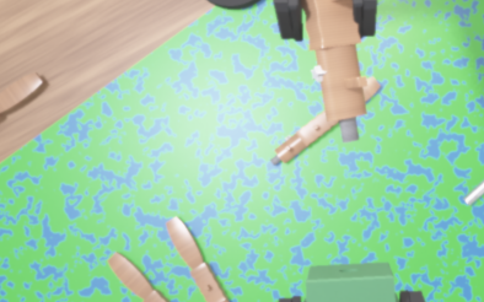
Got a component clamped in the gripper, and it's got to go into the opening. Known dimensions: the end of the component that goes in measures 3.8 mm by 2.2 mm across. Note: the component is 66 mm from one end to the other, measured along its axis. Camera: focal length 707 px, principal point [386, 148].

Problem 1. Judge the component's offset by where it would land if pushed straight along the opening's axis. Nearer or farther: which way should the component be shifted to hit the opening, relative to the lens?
Farther
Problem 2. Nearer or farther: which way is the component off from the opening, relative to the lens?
Nearer
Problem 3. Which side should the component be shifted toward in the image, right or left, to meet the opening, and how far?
Left, 1 mm
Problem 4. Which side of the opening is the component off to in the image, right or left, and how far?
Right, 1 mm
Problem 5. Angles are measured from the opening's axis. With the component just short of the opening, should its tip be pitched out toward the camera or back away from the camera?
Out toward the camera
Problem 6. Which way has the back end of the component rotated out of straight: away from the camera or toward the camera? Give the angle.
Toward the camera, 5°
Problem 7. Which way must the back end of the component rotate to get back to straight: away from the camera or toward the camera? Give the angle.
Away from the camera, 5°
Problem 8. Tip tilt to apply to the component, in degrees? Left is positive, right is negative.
+7°
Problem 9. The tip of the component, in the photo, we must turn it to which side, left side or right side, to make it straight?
left
